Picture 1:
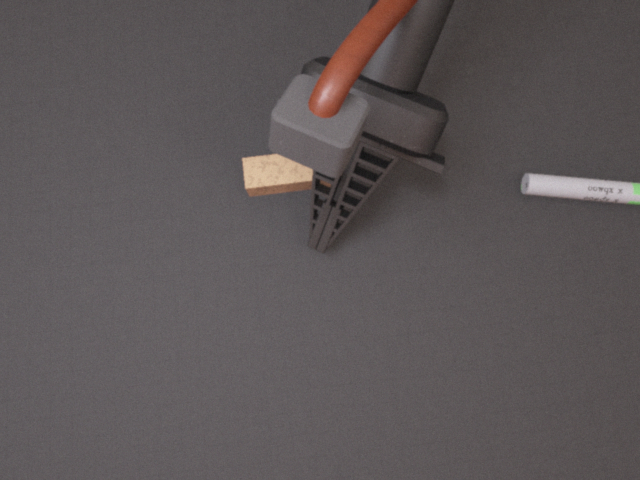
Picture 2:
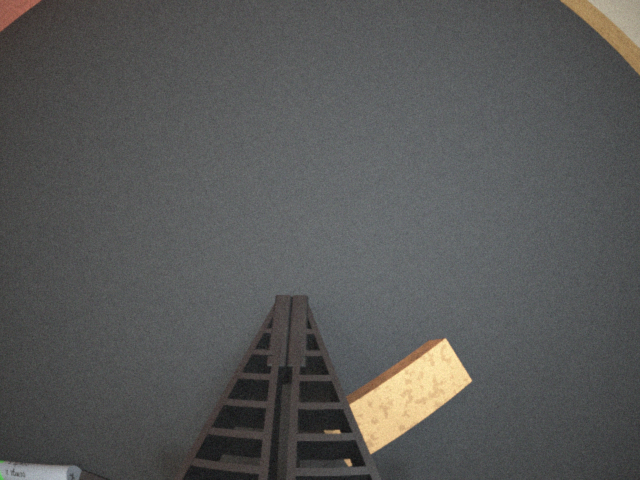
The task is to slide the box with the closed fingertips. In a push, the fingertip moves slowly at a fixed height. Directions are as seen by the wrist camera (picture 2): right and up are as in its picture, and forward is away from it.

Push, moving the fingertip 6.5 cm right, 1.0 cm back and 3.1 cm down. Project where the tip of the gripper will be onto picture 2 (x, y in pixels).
(438, 373)

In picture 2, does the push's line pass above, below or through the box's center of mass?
Above it

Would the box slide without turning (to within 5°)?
No

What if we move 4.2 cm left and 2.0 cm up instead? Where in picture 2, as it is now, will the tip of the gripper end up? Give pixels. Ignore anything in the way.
(201, 259)

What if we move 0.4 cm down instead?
(292, 313)

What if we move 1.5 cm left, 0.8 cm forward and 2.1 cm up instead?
(260, 256)
